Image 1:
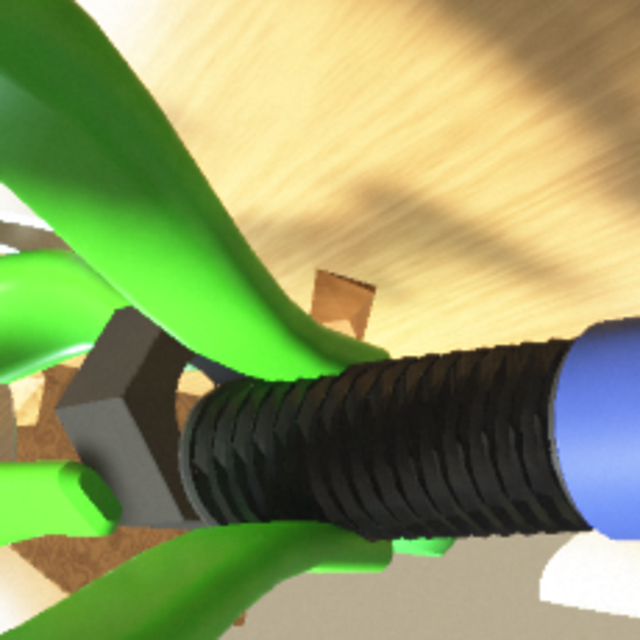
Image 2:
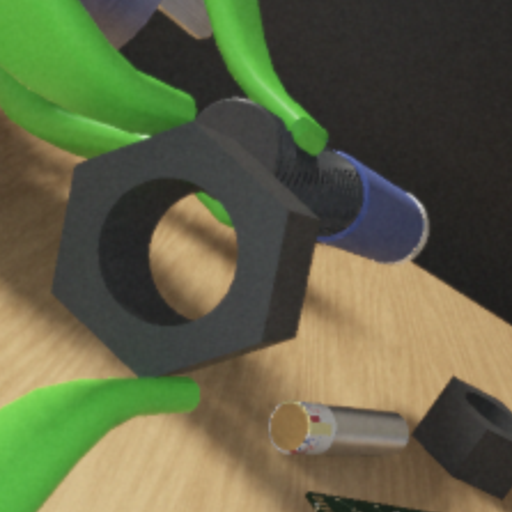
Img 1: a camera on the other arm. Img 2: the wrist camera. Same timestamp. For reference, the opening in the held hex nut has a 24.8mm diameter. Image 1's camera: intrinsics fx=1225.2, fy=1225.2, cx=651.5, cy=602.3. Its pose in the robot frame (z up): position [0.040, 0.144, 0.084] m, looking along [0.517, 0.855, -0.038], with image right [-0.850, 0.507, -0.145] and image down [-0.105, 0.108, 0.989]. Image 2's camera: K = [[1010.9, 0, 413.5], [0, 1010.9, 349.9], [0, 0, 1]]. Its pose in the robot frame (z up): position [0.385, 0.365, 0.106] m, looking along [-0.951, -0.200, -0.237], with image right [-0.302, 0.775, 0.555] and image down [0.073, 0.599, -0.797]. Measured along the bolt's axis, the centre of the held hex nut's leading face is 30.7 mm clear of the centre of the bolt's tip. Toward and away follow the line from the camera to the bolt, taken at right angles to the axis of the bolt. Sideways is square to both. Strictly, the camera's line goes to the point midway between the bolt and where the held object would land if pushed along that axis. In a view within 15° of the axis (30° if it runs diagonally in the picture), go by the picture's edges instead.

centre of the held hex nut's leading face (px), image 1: (239, 414)
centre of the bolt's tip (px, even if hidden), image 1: (243, 463)
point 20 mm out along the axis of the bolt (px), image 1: (152, 471)
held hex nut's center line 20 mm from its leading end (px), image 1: (173, 424)
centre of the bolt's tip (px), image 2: (231, 149)
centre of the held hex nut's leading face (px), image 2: (211, 257)
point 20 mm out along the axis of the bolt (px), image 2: (189, 129)
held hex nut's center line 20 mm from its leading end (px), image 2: (167, 252)
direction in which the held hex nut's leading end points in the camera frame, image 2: [0.17, -0.05, 0.98]
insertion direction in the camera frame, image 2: [0.24, 0.01, 0.97]
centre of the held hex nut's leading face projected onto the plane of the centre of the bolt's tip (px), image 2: (273, 271)
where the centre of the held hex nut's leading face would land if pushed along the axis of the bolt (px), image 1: (370, 399)
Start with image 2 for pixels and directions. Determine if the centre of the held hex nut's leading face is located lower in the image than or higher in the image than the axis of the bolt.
lower
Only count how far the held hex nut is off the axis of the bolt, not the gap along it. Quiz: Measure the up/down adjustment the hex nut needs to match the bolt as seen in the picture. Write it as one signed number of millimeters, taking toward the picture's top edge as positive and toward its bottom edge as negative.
+21.7 mm
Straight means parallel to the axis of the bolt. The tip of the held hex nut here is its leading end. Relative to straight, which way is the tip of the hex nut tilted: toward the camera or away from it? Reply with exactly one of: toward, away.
away
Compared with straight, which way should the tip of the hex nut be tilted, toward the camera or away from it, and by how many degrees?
Toward the camera, 5°
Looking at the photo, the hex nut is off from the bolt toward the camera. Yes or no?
Yes
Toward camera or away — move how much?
19.0 mm away from the camera.
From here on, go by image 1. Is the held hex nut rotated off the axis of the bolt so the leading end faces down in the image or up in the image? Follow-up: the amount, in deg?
up, 1°
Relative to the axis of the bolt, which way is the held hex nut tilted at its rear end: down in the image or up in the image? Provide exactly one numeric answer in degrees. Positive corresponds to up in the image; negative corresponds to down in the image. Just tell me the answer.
-1
